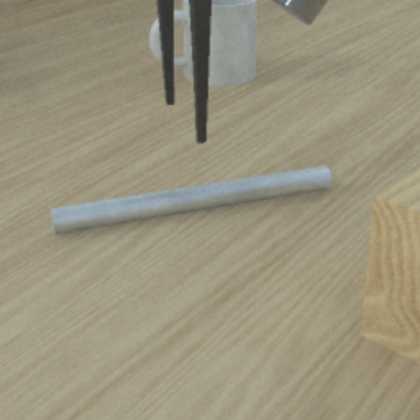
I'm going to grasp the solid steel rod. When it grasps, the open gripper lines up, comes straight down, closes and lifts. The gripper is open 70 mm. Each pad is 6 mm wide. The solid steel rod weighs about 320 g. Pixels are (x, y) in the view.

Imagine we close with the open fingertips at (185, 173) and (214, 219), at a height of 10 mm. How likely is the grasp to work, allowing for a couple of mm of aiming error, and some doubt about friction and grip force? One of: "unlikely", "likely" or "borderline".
borderline
